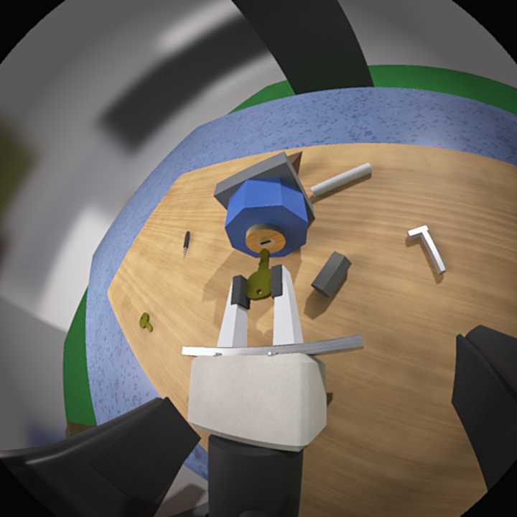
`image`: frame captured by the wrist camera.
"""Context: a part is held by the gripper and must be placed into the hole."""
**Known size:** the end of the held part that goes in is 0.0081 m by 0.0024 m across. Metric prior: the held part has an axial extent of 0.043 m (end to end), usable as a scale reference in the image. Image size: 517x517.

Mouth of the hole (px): [265, 242]
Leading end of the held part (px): [264, 249]
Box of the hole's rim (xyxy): [259, 239, 271, 245]
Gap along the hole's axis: 0.4 cm
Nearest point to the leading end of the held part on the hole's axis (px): [265, 246]
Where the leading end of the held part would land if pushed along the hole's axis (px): [264, 245]

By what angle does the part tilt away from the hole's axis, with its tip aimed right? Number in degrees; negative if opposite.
4

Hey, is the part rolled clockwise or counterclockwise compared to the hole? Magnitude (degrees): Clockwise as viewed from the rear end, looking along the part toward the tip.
Hard to tell from this view: somewhere between 29° clockwise and 7° counterclockwise. A closer look or another angle would help.

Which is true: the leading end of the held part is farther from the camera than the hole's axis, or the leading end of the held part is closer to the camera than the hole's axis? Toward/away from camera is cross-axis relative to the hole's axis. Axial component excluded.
Farther

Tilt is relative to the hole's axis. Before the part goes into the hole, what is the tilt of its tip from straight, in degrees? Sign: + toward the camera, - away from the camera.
-8°

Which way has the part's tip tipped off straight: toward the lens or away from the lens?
Away from the lens, by 8°.
